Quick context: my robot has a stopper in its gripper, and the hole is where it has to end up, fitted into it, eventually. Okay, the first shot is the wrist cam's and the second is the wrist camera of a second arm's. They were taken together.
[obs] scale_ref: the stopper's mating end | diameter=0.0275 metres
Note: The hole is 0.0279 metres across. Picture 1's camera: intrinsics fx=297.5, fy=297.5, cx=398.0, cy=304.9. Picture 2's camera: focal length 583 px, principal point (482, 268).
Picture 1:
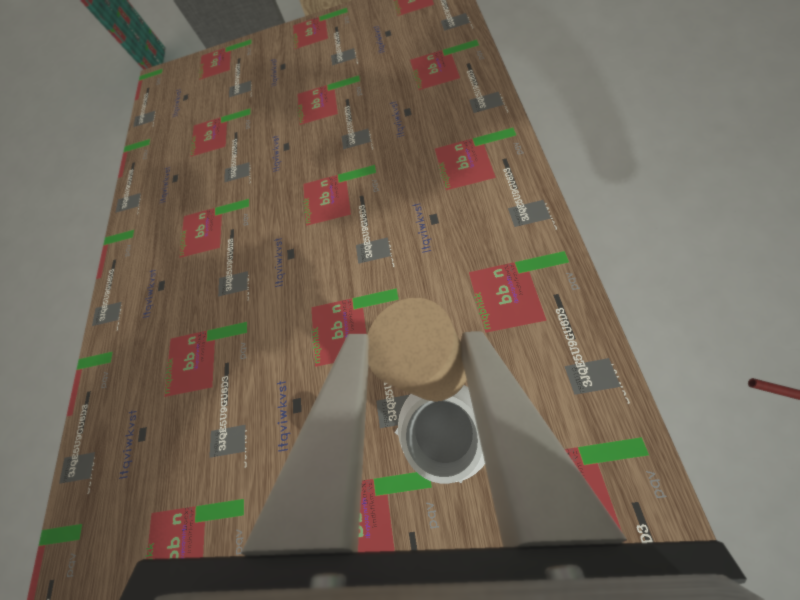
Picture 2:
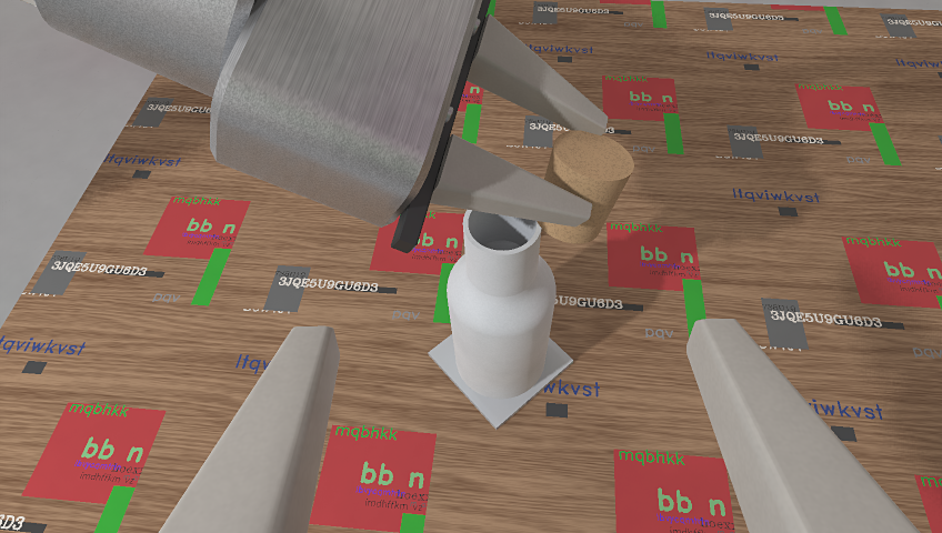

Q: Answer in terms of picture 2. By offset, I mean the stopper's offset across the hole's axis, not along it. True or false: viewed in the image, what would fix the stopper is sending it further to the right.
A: False
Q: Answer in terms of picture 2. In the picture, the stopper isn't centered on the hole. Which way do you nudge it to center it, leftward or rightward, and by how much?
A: Leftward, 25.6 mm
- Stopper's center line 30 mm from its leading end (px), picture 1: (408, 340)
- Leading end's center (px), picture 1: (435, 367)
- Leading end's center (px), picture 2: (567, 220)
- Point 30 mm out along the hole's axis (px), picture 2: (503, 171)
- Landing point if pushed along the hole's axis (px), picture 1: (436, 370)
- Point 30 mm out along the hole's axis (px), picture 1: (437, 446)
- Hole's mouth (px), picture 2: (502, 222)
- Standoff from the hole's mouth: 8.5 mm
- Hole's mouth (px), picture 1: (441, 436)
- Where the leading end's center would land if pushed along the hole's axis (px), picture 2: (565, 233)
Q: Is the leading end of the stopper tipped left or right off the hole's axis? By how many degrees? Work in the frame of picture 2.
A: Left, 11 degrees
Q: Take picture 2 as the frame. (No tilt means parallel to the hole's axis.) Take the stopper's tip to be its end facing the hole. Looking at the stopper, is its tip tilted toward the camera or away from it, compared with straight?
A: toward
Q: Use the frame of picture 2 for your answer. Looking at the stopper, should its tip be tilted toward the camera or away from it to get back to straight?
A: away
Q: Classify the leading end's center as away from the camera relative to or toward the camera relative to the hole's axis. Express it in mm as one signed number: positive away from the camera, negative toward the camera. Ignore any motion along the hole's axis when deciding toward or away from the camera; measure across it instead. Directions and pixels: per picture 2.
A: -3.0
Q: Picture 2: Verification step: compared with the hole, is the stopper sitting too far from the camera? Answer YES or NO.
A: NO
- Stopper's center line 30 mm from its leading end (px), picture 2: (592, 157)
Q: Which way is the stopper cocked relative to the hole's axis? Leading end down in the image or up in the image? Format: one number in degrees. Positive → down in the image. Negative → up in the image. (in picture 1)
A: 9
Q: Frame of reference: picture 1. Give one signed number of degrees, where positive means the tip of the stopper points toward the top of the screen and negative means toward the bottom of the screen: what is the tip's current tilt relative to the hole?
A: -9
